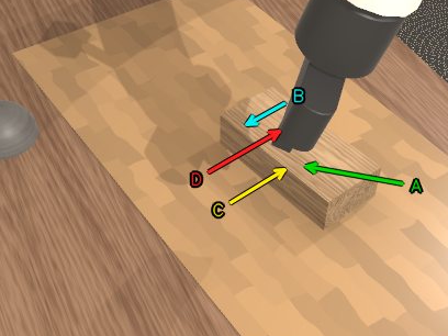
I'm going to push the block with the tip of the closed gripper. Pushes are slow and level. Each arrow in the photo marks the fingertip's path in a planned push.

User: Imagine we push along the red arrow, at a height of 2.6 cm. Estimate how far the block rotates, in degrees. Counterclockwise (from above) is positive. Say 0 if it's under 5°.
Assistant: -30
